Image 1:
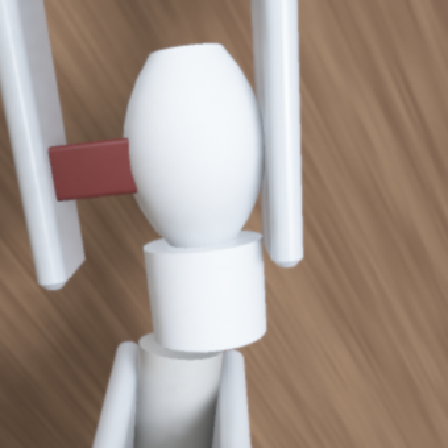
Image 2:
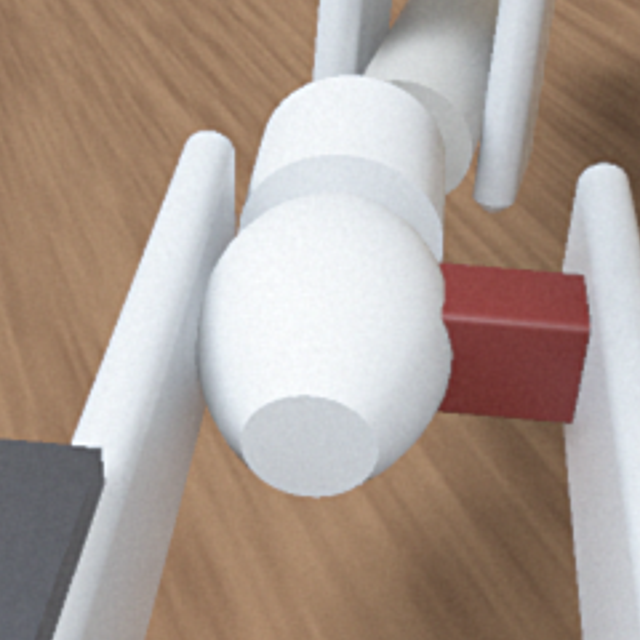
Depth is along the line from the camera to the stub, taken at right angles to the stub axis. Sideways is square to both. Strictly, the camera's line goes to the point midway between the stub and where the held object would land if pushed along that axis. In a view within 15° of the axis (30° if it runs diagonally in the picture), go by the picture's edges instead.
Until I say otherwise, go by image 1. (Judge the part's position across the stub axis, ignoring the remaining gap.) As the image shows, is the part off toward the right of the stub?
Yes
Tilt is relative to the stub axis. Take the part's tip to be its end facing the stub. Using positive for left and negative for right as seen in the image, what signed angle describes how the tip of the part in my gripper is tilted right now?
-10°
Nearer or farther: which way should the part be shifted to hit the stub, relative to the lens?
Nearer
